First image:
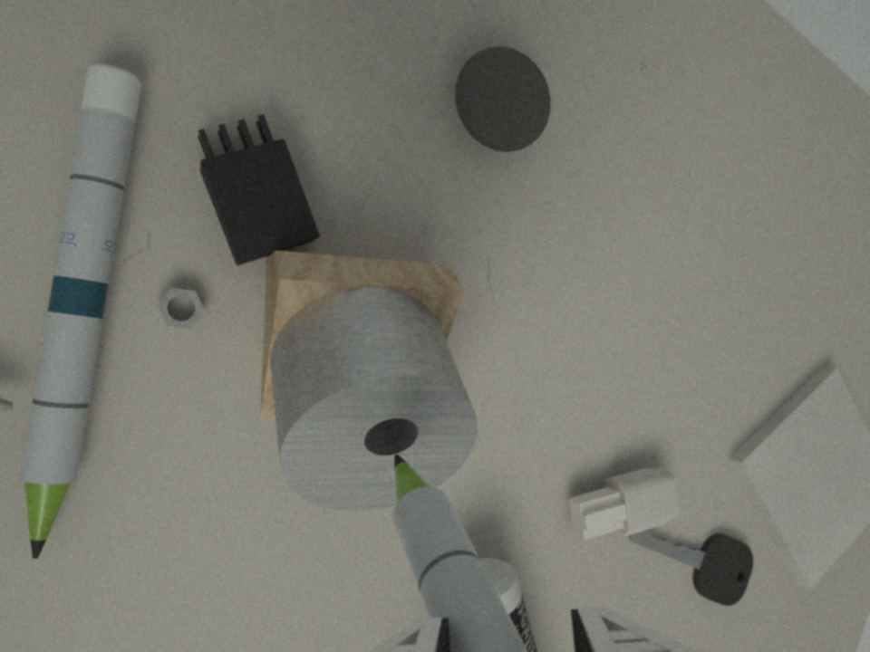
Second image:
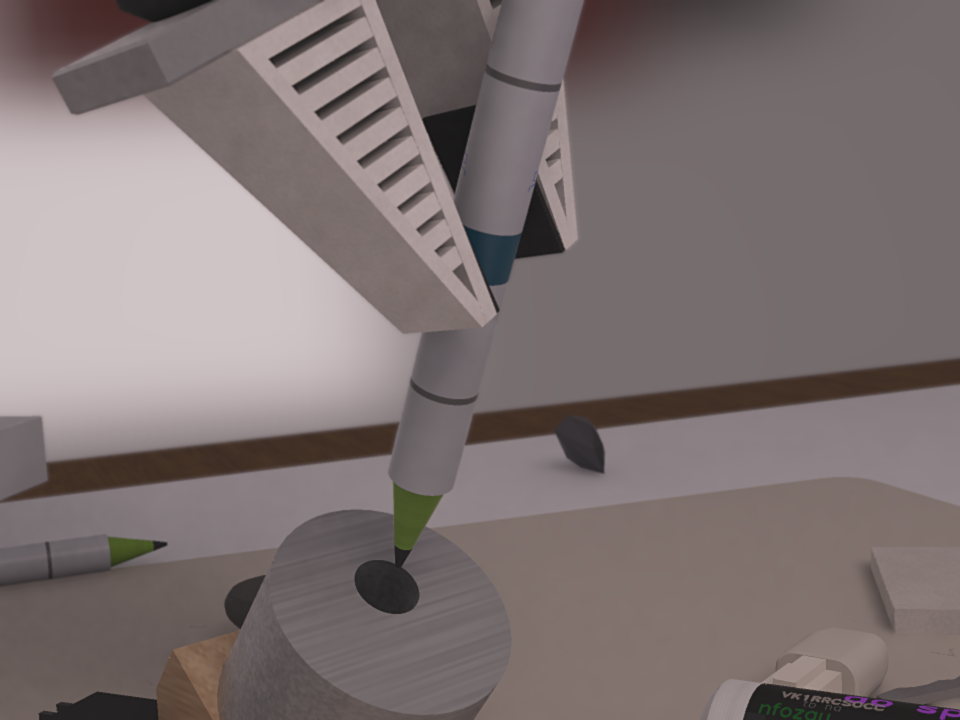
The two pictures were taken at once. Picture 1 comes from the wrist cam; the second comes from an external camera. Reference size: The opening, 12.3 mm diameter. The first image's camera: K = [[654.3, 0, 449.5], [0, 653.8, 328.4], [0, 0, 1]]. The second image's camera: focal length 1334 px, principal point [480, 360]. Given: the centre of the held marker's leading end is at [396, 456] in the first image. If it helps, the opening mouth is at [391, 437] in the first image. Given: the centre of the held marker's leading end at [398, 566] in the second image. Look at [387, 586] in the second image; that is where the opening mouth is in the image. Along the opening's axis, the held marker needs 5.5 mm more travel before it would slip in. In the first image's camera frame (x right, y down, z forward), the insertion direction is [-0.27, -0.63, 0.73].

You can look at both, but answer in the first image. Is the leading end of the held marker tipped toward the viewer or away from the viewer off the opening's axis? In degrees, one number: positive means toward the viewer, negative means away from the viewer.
-13.9
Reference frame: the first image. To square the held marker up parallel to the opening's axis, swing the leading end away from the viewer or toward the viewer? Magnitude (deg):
toward, 13.9 deg
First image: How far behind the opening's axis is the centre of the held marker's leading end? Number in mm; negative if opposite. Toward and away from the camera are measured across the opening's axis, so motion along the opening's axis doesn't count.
0
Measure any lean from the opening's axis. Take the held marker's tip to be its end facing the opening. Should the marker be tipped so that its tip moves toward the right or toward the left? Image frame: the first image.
Its tip should move toward the right.
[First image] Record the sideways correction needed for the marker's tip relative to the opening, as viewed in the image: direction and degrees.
Right, 5.8°
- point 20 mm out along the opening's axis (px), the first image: [411, 512]
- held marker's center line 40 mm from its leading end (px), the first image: [459, 596]
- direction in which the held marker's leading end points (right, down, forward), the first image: [-0.33, -0.41, 0.85]
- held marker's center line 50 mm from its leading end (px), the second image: [464, 308]
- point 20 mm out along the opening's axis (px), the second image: [428, 510]
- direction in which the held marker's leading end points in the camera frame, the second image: [-0.23, 0.88, 0.41]
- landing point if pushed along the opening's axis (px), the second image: [387, 586]
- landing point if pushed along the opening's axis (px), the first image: [391, 437]
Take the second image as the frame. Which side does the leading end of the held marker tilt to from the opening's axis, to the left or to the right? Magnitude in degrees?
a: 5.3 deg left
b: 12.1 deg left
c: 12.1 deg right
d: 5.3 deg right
c
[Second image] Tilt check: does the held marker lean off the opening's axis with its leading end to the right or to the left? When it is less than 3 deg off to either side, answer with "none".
right
